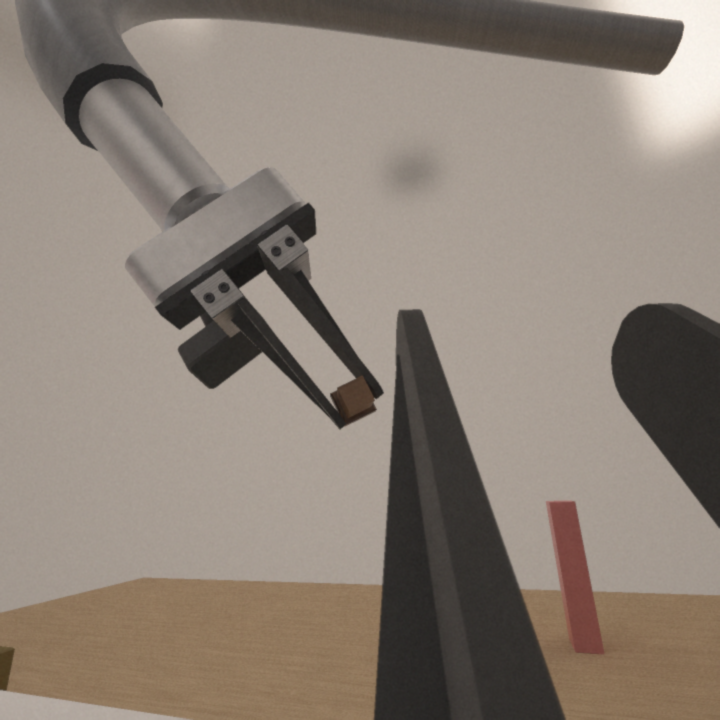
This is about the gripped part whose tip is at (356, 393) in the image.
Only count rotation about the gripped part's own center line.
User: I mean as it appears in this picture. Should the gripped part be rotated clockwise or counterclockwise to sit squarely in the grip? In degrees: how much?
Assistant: Counterclockwise, 13 degrees

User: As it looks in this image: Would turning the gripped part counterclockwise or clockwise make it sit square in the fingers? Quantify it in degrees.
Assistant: Counterclockwise, 13 degrees

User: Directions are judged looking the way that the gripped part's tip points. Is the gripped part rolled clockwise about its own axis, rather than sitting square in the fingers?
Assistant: No
